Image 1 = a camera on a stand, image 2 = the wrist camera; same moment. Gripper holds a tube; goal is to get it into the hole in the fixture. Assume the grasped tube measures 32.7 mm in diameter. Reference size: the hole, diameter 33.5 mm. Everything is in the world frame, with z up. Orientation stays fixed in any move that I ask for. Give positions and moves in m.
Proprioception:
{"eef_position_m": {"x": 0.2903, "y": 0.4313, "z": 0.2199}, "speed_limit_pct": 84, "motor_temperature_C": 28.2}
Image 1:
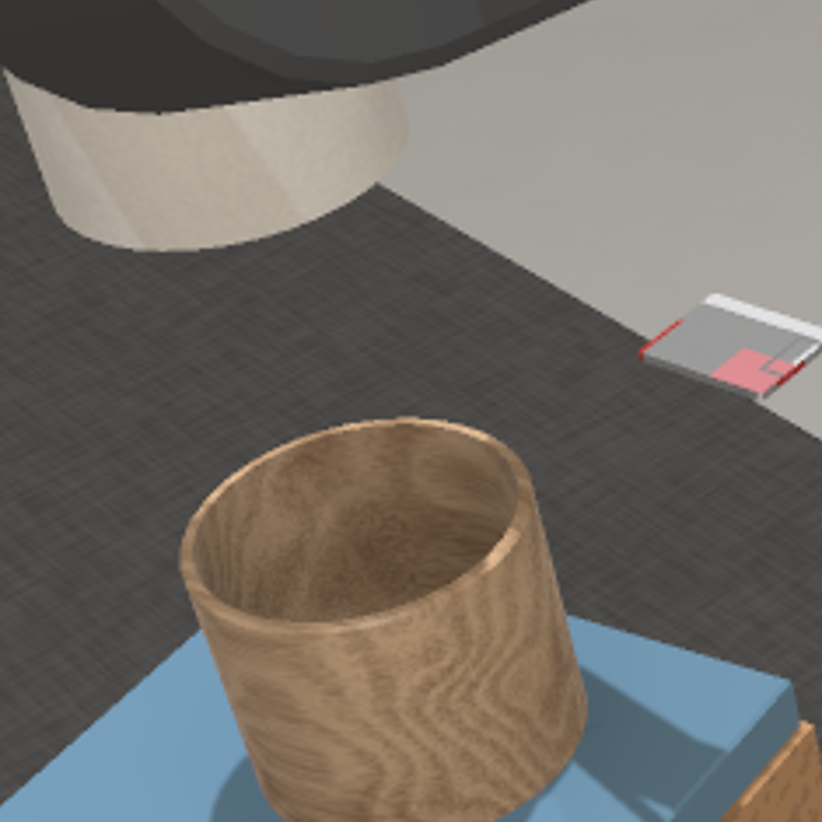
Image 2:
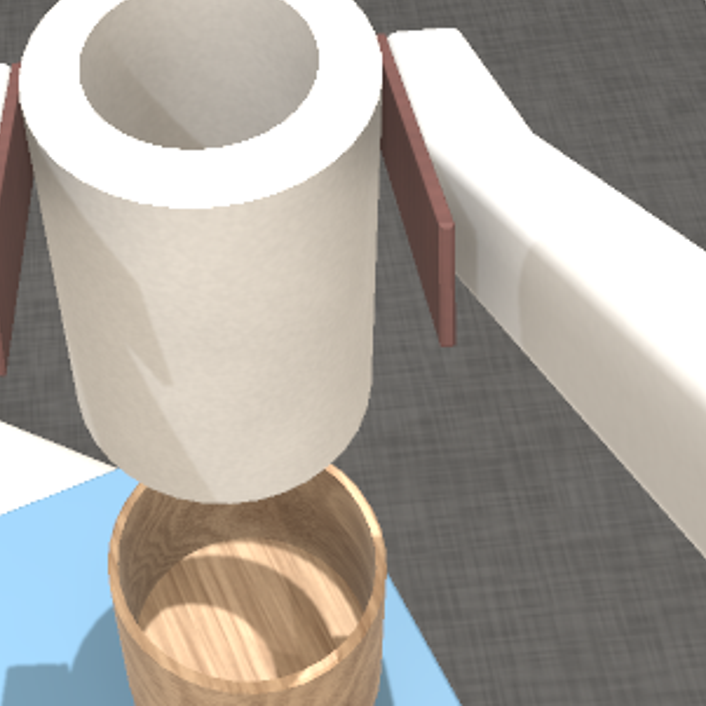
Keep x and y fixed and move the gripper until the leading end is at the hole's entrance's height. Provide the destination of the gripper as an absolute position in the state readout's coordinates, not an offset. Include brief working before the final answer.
Now at {"x": 0.2903, "y": 0.4313, "z": 0.2199}
Move by {"x": 0.0000, "y": 0.0000, "z": -0.0428}
x: 0.2903 + 0.0000 = 0.2903
y: 0.4313 + 0.0000 = 0.4313
z: 0.2199 - 0.0428 = 0.1771
Answer: {"x": 0.2903, "y": 0.4313, "z": 0.1771}
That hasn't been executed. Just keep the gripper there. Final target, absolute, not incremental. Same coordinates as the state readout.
{"x": 0.2903, "y": 0.4313, "z": 0.2199}
